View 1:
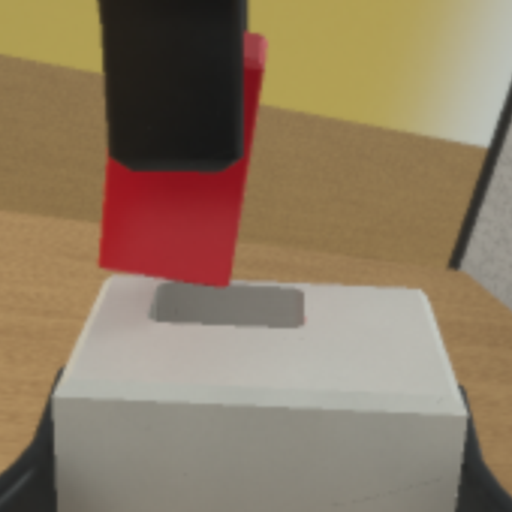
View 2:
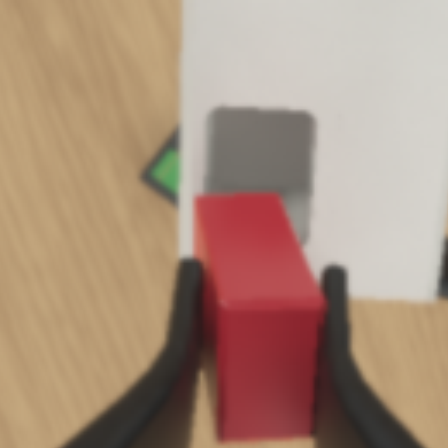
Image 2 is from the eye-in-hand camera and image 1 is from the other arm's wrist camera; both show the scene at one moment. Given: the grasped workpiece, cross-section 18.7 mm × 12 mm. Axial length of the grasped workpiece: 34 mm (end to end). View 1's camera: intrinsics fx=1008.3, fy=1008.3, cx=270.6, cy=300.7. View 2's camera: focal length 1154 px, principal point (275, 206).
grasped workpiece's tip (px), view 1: (167, 261)
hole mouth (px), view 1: (228, 304)
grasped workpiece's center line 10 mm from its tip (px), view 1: (175, 200)
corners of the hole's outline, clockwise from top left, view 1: (158, 281), (303, 287), (305, 329), (145, 321)
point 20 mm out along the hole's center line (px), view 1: (232, 169)
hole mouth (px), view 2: (258, 180)
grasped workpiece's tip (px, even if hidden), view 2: (234, 253)
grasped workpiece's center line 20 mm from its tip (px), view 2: (253, 319)
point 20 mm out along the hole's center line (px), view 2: (254, 253)
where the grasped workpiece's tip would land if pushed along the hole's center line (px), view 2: (236, 235)
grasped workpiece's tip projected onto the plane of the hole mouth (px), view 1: (167, 293)

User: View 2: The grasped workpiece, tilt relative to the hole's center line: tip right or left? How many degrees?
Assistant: left, 9°

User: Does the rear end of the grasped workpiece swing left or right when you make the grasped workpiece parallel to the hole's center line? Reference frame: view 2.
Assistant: left

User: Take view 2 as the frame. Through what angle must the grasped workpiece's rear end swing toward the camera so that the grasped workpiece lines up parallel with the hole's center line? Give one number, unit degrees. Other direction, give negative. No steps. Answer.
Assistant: -7

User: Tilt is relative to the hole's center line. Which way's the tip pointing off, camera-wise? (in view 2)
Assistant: Away from the camera.

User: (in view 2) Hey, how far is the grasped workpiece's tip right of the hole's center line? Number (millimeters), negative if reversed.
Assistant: -2.6

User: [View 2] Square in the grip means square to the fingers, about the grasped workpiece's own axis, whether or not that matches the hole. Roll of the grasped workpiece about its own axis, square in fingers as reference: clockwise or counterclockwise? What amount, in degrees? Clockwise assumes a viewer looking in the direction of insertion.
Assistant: counterclockwise, 1°

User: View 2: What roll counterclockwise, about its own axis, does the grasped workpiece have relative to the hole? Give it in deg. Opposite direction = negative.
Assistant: 0

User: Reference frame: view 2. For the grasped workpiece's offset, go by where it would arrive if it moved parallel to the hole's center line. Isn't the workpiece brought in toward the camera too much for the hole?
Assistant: No

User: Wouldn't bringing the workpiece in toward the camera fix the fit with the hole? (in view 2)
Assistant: Yes

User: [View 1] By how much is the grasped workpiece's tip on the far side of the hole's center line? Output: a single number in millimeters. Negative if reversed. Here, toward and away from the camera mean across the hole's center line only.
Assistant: +3.6
